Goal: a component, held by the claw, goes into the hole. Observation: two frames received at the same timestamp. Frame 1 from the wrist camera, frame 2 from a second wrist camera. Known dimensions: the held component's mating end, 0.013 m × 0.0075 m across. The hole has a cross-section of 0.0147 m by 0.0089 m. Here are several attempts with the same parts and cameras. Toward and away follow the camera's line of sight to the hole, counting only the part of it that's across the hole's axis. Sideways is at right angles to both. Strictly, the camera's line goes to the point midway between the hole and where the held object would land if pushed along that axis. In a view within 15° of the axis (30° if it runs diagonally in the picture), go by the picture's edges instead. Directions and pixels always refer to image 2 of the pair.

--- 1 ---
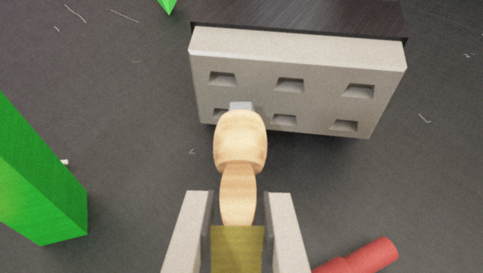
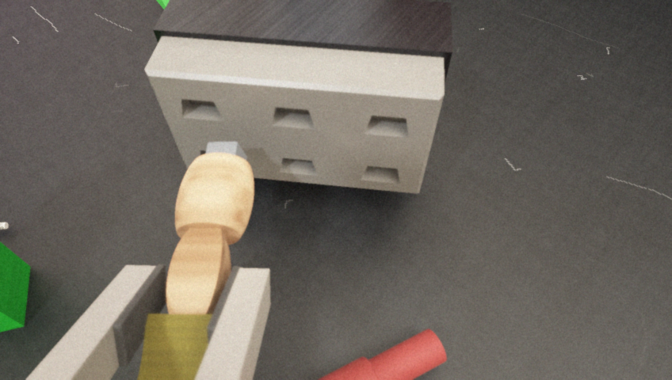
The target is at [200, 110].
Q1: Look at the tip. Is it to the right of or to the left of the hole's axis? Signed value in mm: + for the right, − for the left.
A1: +12
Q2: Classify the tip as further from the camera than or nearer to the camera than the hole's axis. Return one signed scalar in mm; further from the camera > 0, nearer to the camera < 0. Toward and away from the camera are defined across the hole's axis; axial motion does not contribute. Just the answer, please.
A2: +2
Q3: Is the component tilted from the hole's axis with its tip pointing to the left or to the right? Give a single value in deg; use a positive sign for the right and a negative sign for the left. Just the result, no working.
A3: -5
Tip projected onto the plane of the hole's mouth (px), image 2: [233, 126]

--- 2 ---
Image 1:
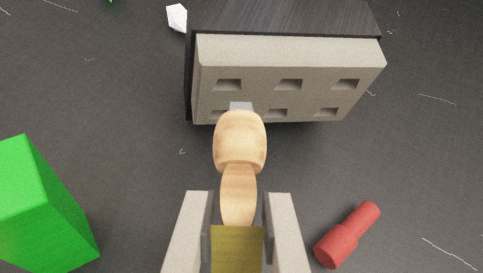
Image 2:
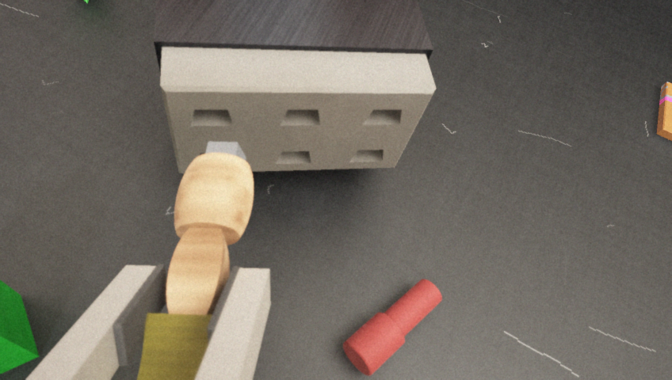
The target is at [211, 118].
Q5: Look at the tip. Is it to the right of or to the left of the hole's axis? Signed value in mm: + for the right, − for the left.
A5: +4
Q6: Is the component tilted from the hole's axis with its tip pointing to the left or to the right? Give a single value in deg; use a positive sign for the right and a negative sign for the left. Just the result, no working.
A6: +10
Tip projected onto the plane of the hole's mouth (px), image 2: [224, 117]
